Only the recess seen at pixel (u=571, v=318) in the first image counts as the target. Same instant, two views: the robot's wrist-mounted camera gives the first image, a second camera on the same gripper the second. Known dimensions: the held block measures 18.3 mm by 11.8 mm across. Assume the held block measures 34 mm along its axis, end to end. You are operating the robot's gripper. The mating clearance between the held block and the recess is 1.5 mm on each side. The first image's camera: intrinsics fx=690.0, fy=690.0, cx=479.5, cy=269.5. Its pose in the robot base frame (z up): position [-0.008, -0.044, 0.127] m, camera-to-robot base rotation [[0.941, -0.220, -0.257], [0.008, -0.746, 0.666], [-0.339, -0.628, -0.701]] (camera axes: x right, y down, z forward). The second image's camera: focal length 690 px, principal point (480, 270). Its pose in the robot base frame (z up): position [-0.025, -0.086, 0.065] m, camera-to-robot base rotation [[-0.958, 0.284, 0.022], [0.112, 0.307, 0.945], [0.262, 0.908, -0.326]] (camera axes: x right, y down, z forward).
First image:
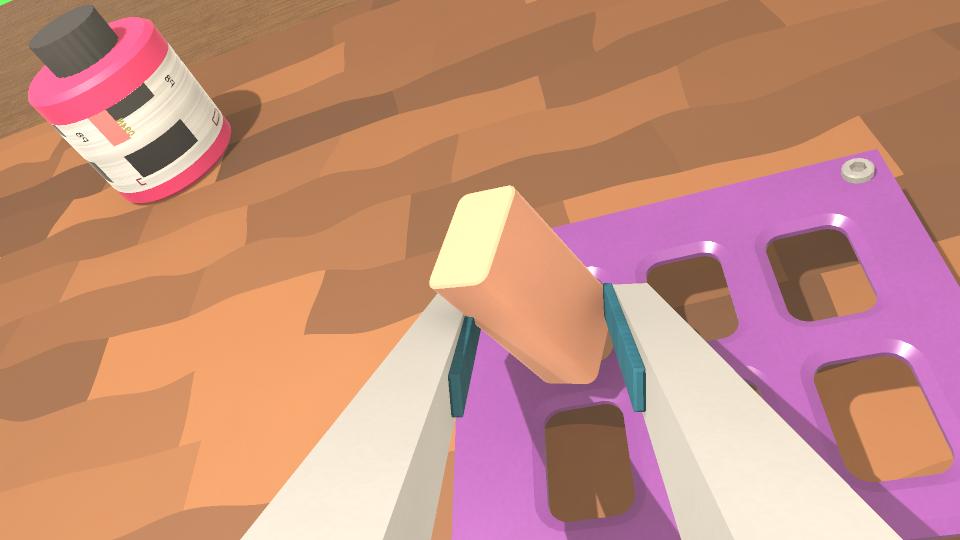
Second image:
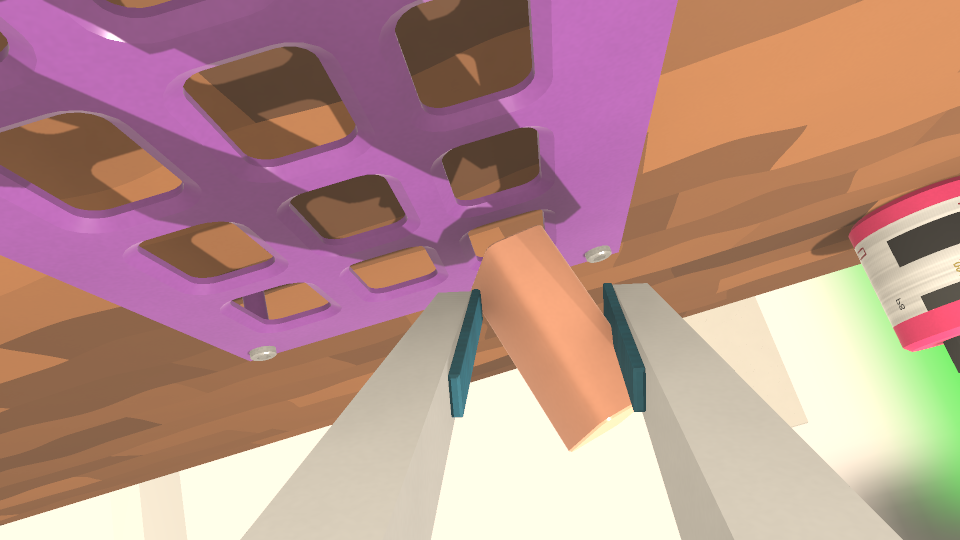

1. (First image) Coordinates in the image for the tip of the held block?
(579, 338)

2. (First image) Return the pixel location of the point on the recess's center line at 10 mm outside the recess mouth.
(558, 288)

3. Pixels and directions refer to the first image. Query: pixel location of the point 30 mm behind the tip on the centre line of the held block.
(486, 250)

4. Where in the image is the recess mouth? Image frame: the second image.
(510, 242)

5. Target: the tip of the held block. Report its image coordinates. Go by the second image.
(503, 259)

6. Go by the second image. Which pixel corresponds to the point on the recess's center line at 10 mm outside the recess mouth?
(524, 289)

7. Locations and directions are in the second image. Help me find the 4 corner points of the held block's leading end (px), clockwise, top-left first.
(486, 244), (543, 220), (518, 272), (467, 295)

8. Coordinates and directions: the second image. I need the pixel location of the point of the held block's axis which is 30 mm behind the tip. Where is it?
(597, 401)

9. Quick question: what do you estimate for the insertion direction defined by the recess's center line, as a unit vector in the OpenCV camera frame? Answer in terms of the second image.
[-0.26, -0.91, 0.33]

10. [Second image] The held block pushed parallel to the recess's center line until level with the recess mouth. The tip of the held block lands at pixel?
(494, 227)

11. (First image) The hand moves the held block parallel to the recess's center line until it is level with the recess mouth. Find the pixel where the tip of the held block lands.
(587, 358)

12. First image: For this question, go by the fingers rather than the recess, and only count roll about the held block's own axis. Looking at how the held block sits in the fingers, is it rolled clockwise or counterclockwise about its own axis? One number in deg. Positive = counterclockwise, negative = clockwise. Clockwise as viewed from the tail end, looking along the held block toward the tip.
-19

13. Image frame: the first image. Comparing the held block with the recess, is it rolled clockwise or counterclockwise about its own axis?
clockwise

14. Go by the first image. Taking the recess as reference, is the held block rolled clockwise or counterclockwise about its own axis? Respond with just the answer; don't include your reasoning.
clockwise

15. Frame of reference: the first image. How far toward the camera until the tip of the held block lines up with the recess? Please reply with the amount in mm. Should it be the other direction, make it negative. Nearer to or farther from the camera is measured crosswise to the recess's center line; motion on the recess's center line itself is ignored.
-10

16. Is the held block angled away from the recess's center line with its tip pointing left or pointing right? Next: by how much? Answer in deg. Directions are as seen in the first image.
right, 15°

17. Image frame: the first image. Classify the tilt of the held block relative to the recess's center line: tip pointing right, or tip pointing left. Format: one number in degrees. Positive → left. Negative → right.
-15
